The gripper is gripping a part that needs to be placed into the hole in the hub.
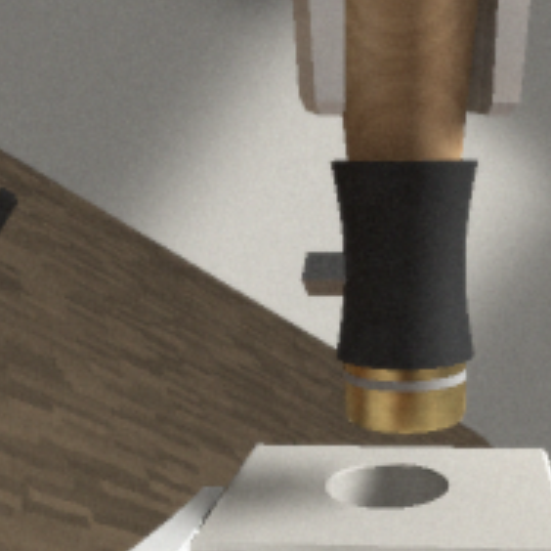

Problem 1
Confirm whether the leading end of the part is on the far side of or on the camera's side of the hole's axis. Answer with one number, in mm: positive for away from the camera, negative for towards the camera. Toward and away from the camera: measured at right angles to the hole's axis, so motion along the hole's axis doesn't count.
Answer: -0.8
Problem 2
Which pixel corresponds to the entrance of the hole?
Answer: x=387, y=484
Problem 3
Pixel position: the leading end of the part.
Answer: x=405, y=415
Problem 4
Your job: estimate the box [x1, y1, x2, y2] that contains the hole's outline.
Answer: [327, 463, 446, 507]
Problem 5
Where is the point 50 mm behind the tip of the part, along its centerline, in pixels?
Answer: x=403, y=75
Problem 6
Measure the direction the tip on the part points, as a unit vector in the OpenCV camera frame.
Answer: [0.01, 0.95, 0.31]
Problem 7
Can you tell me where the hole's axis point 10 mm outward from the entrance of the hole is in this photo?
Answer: x=386, y=426
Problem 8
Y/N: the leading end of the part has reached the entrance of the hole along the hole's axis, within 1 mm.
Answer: No
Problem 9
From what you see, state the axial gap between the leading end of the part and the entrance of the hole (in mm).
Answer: 12.0 mm
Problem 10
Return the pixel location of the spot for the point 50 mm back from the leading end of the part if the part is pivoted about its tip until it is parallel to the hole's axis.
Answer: x=403, y=75
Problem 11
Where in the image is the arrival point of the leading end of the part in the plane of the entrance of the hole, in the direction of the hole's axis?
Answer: x=405, y=486
